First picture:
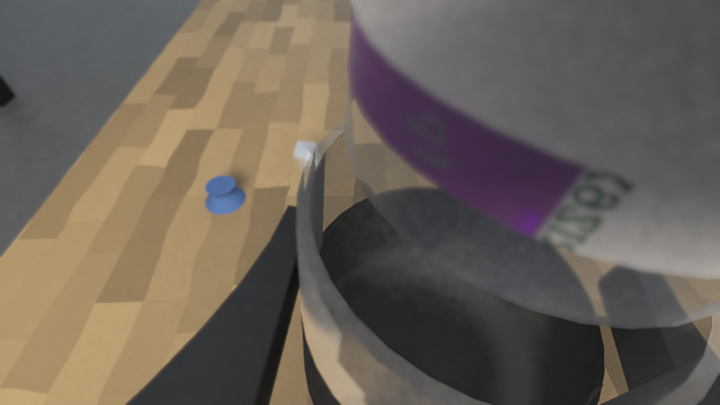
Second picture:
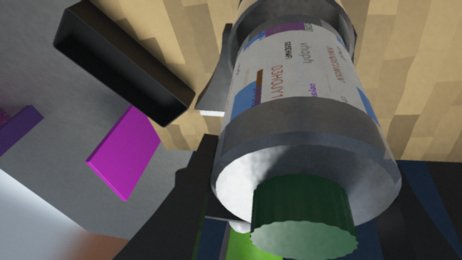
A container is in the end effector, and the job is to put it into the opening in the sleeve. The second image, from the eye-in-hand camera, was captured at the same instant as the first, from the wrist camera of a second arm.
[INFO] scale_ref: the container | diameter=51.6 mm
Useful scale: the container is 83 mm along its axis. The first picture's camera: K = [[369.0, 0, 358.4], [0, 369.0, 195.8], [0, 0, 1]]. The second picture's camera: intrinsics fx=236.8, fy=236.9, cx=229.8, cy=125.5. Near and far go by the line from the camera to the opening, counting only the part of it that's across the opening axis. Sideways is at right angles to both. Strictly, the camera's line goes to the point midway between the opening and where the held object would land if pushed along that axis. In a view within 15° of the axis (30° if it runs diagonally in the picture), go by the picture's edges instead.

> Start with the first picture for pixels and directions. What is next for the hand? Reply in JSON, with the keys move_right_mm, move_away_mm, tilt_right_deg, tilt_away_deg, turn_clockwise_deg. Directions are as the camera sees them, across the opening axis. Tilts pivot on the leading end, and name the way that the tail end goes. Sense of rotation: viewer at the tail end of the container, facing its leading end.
{"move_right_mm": 0.0, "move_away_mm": -0.3, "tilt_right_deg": 0, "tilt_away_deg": 0, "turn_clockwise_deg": 0}
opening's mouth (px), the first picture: (498, 204)
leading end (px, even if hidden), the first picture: (527, 154)
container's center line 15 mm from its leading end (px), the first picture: (584, 50)
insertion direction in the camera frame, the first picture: [-0.09, 0.68, 0.73]
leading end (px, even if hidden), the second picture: (288, 66)
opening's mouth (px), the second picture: (287, 56)
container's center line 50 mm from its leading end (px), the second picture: (293, 143)
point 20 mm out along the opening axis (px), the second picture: (288, 78)
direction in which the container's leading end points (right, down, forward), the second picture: [0.13, -0.71, 0.70]
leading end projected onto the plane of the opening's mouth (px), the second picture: (287, 56)
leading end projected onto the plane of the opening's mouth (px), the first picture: (499, 203)
